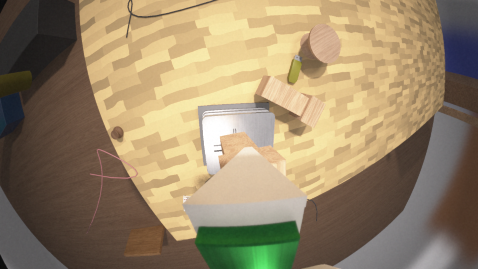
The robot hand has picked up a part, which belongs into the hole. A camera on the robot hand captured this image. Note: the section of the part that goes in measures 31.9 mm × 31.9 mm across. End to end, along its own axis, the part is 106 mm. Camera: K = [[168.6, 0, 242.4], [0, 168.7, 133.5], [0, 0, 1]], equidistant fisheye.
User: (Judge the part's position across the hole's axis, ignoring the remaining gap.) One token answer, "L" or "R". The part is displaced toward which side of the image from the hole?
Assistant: R
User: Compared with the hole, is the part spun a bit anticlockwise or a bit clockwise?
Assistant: anticlockwise
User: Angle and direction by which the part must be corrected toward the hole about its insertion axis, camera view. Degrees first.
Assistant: 5° clockwise
